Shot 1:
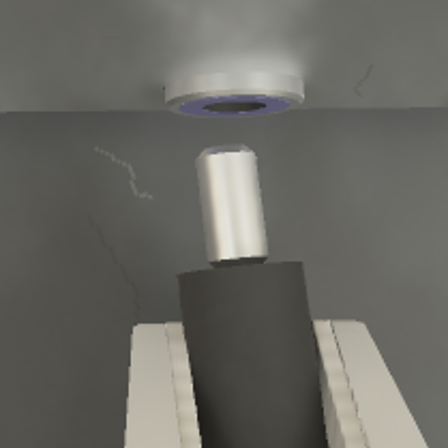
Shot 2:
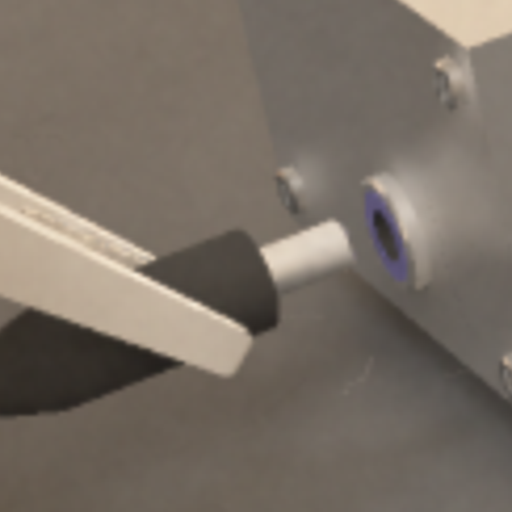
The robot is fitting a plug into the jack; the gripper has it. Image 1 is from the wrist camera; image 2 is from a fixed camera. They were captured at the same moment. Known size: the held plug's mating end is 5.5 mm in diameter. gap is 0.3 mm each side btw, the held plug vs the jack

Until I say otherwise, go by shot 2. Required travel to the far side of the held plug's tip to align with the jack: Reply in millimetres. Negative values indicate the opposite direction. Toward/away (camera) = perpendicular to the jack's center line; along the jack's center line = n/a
-0.9
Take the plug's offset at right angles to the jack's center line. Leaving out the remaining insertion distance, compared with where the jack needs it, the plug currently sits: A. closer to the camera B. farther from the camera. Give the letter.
B
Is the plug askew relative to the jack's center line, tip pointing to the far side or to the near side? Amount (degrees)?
far side, 5 degrees
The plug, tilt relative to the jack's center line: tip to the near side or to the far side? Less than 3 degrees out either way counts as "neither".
far side
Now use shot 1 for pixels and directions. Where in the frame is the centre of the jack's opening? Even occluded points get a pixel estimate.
(234, 106)
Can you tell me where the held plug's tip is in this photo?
(224, 148)
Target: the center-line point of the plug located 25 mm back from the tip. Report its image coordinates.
(260, 432)
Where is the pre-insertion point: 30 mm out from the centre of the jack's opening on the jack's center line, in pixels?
(250, 444)
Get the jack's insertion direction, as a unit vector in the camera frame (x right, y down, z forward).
[-0.02, -0.97, 0.24]
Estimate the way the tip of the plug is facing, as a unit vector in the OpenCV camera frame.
[-0.09, -0.96, 0.26]
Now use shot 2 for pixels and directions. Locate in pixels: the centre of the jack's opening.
(386, 236)
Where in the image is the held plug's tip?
(346, 242)
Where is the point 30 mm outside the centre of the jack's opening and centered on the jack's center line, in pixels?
(123, 336)
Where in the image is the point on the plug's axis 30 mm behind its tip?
(89, 343)
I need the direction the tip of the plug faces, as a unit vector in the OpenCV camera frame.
[0.80, -0.32, 0.50]
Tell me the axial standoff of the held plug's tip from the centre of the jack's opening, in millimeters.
4.0 mm
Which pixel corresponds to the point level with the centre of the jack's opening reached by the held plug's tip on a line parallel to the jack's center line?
(380, 229)
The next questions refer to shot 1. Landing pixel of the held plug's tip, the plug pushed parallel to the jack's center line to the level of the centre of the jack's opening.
(222, 106)
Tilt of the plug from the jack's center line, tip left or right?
left
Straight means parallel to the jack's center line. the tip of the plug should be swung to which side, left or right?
right
